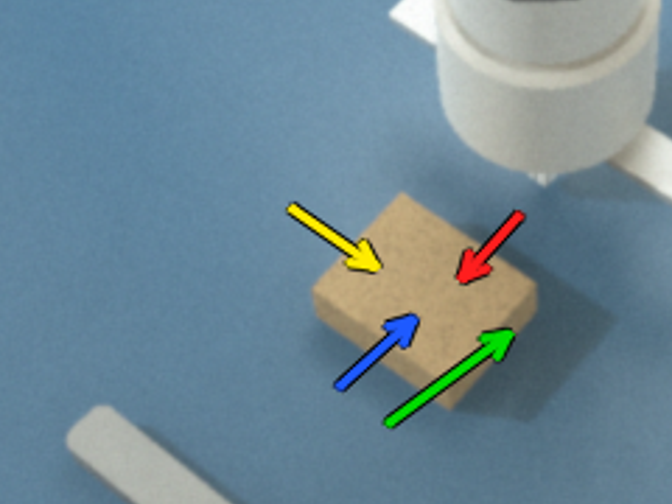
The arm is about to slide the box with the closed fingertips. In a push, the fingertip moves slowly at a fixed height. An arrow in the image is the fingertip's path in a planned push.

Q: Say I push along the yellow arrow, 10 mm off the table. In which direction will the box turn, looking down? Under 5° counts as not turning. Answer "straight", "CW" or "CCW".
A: straight
